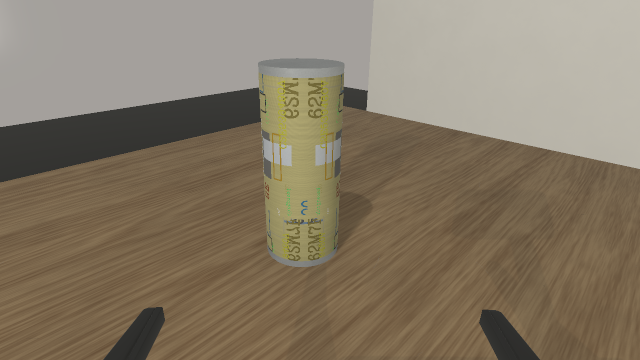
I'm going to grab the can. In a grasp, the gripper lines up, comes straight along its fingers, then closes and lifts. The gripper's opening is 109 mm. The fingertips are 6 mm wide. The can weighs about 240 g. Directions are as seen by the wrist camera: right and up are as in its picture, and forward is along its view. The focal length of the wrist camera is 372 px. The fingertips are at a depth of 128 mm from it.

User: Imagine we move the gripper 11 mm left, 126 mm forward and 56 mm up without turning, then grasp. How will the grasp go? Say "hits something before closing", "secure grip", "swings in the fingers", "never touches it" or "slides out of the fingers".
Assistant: secure grip

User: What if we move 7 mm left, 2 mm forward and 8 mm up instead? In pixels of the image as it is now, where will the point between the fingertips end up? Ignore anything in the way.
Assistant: [302, 288]

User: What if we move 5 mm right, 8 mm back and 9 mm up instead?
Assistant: [340, 294]

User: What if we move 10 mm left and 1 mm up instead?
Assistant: [292, 312]

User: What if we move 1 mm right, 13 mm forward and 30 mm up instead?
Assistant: [324, 222]

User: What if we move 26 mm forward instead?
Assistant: [322, 292]

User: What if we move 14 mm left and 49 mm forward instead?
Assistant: [293, 277]
